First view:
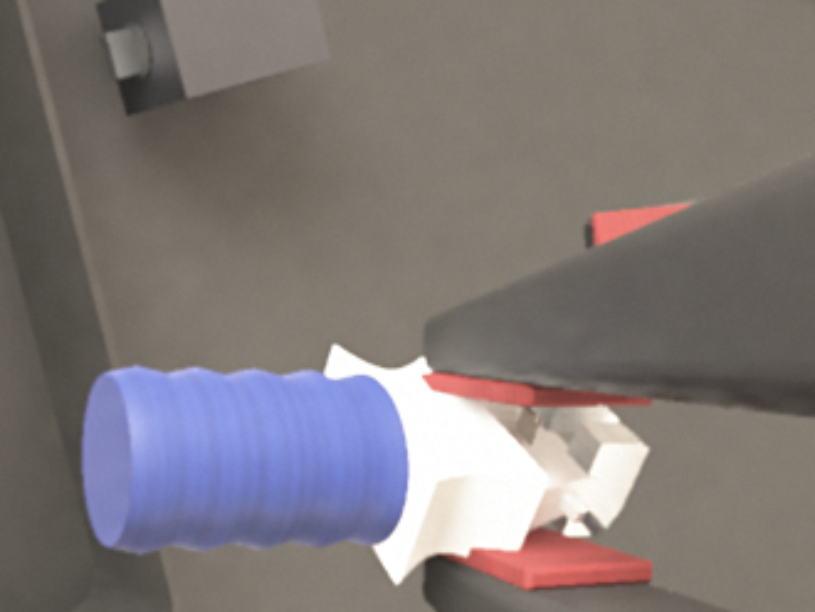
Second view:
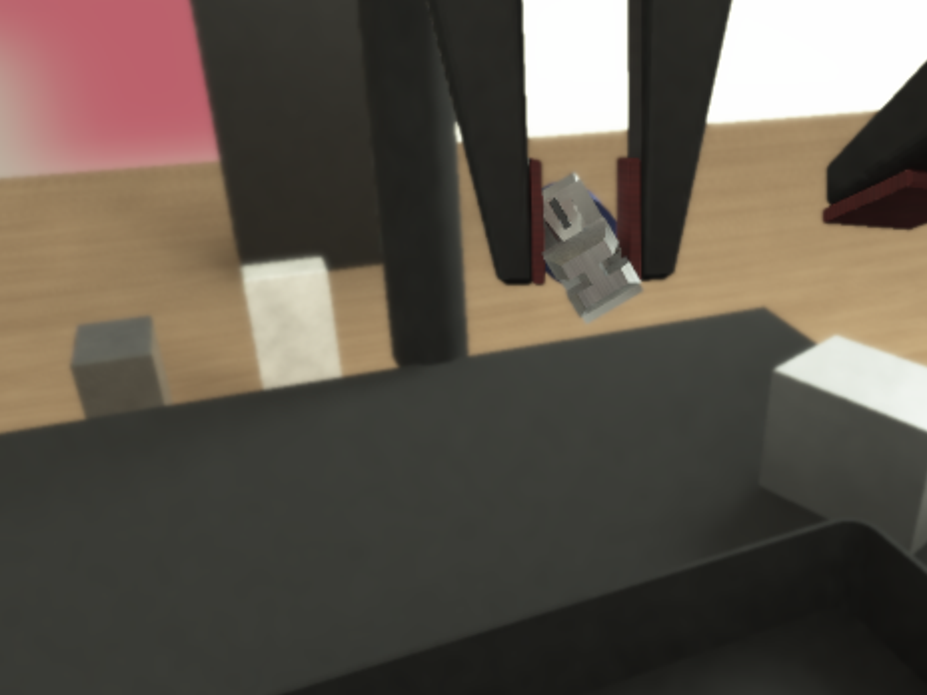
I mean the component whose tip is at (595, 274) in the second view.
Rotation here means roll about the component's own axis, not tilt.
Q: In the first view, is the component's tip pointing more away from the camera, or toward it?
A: Away
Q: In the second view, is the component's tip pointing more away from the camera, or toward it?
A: Toward
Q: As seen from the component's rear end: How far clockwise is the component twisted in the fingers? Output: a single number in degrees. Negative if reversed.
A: 29.4
